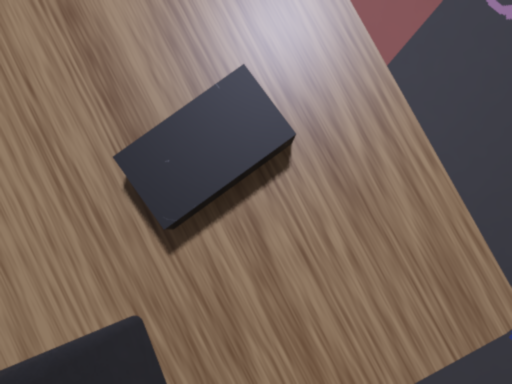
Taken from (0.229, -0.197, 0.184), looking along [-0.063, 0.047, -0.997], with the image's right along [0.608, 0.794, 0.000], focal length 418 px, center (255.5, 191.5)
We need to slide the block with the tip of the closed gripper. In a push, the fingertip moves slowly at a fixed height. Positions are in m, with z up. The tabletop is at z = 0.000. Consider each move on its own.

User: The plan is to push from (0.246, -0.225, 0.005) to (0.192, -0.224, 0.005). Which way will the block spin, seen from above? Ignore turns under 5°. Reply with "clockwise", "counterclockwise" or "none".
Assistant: clockwise

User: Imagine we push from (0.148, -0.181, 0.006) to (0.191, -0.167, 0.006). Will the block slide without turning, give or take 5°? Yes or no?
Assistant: No

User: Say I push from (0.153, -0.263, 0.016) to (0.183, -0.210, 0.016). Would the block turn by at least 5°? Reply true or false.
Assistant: false

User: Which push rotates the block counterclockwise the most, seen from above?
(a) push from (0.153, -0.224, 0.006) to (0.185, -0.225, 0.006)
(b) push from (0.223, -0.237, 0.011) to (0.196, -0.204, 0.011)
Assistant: (a)
